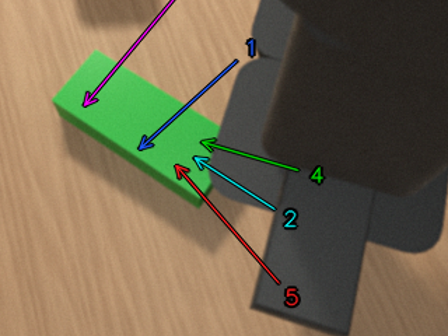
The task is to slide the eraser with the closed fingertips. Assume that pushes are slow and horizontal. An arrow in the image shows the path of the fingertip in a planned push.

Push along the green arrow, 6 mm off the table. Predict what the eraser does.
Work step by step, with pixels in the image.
The push goes from [298, 170] to [202, 142].
In the image, it goes mostly left.
The center of mass is at [145, 127].
The push's line passes through the center of mass.
Pushing left, through the center of mass, slides it with almost no turn.
Answer: It slides along with almost no turn.
